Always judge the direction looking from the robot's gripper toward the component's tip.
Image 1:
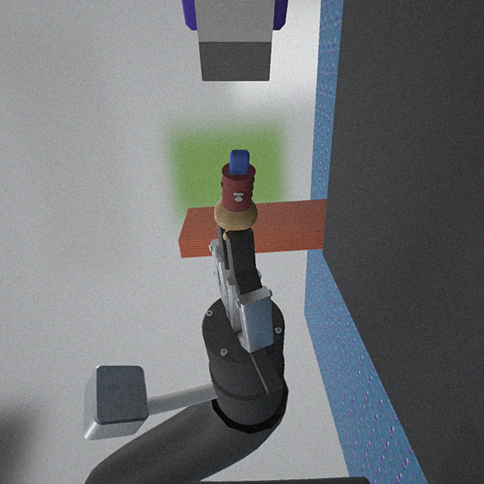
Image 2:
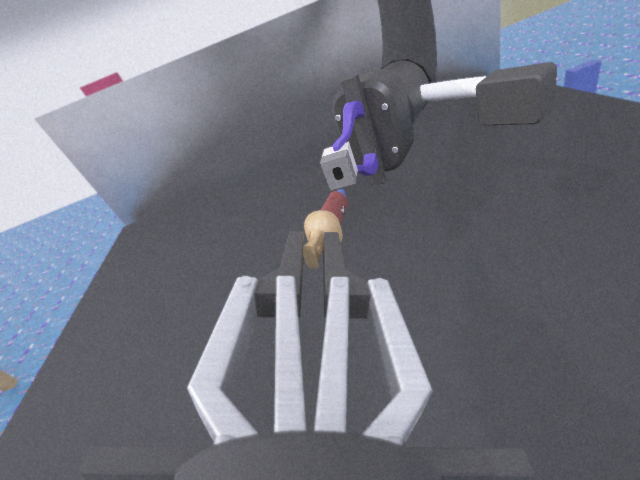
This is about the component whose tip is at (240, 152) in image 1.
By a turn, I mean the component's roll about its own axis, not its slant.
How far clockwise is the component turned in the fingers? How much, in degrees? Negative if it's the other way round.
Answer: -17
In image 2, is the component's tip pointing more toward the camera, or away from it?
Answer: Away
